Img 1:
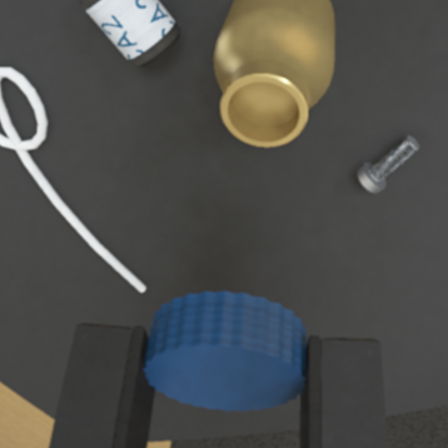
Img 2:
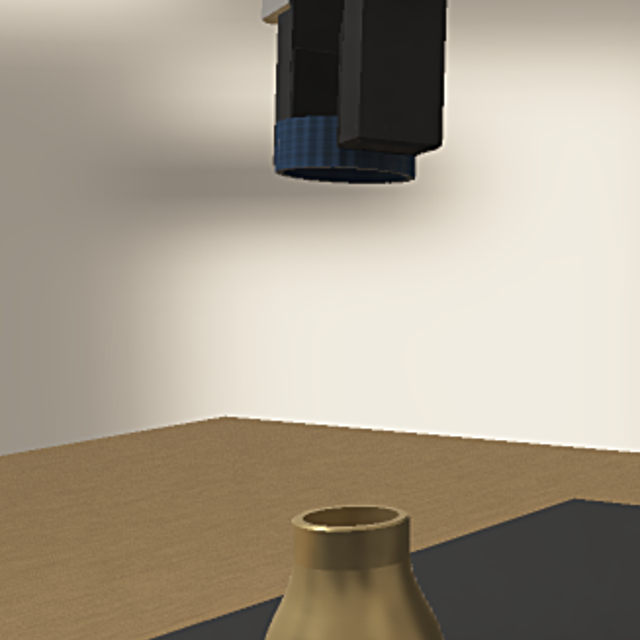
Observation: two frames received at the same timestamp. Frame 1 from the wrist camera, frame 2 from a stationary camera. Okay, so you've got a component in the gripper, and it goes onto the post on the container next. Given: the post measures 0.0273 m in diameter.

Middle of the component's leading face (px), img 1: [228, 333]
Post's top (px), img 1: [263, 112]
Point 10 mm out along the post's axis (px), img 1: [259, 131]
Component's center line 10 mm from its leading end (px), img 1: [224, 377]
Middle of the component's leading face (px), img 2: [345, 175]
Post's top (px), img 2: [350, 516]
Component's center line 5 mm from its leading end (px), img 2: [346, 154]
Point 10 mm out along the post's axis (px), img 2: [349, 474]
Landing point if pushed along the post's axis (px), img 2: [353, 514]
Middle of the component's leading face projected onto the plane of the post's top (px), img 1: [268, 116]
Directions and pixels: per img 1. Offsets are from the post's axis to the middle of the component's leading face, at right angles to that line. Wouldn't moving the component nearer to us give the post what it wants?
Yes
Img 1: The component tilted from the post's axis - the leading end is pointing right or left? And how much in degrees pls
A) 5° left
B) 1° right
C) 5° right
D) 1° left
A
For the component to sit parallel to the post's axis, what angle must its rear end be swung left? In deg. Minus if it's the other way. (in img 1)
5
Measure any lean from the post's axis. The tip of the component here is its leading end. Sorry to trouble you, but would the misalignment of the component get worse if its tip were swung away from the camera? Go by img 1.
No
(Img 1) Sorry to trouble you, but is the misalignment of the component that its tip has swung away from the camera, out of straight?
No
